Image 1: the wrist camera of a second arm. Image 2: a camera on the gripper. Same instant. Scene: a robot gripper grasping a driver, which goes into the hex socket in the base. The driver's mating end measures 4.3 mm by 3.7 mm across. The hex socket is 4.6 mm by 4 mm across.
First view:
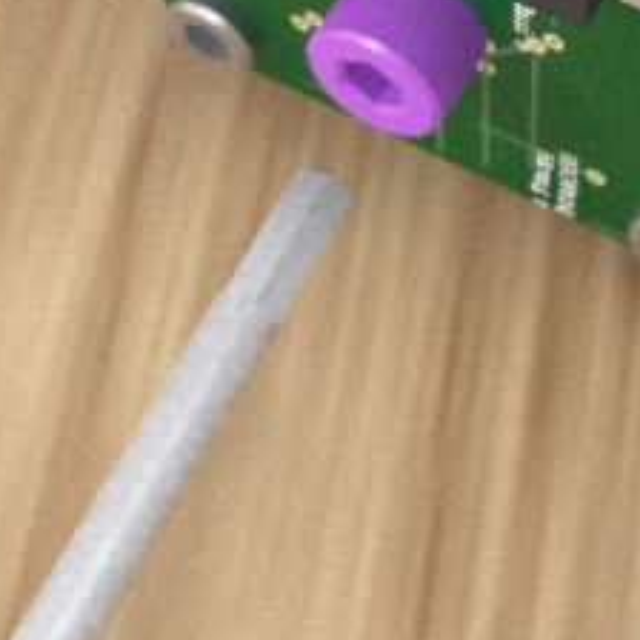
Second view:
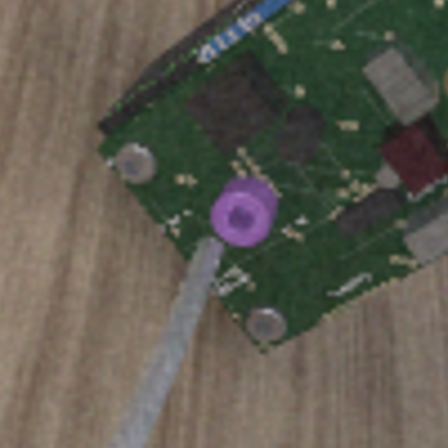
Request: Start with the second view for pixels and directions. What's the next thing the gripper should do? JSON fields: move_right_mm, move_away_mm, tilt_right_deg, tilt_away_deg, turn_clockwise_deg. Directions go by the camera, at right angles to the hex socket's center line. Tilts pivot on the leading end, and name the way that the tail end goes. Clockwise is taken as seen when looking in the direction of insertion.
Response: {"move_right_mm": 1.9, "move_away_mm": -3.0, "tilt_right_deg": -4, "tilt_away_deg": -1, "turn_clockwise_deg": -17}
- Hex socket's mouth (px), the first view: (370, 88)
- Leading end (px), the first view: (323, 185)
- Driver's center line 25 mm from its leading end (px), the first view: (124, 525)
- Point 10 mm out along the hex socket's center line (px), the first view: (286, 212)
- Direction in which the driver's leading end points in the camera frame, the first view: [0.43, -0.79, 0.44]
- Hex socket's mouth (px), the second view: (239, 221)
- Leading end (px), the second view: (211, 247)
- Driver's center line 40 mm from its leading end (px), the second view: (138, 417)
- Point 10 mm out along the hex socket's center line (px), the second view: (222, 253)
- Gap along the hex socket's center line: 5.6 mm
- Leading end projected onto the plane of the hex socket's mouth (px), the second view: (221, 230)
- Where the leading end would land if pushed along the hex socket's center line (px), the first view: (369, 118)
